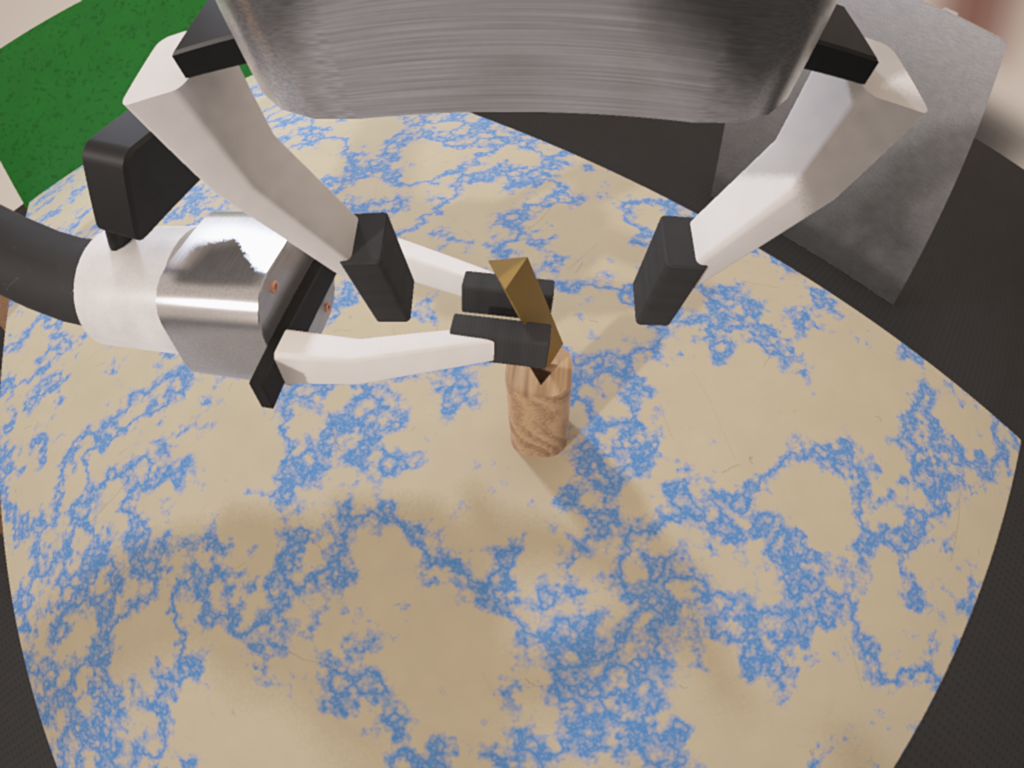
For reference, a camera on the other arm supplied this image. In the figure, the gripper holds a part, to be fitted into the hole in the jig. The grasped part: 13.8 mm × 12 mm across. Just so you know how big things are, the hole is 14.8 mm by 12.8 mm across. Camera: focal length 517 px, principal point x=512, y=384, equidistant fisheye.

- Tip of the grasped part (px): x=548, y=352
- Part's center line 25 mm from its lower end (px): x=536, y=329
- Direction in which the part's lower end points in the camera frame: [0.25, 0.33, 0.91]
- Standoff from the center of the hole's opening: 6.5 mm
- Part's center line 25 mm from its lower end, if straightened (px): x=548, y=313
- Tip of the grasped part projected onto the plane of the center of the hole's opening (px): x=548, y=361
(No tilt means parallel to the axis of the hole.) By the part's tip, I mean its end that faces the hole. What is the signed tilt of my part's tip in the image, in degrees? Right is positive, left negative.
11°
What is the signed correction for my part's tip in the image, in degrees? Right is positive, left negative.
-11°
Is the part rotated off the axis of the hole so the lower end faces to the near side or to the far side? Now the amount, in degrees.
18° to the far side
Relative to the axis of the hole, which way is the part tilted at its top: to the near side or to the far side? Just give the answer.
Near side
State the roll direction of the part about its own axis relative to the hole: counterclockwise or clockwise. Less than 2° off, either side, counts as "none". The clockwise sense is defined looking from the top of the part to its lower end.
none
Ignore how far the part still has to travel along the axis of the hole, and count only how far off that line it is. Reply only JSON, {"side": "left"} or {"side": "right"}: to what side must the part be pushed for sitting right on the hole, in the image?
{"side": "left"}
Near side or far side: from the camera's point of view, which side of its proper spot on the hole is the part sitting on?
Far side
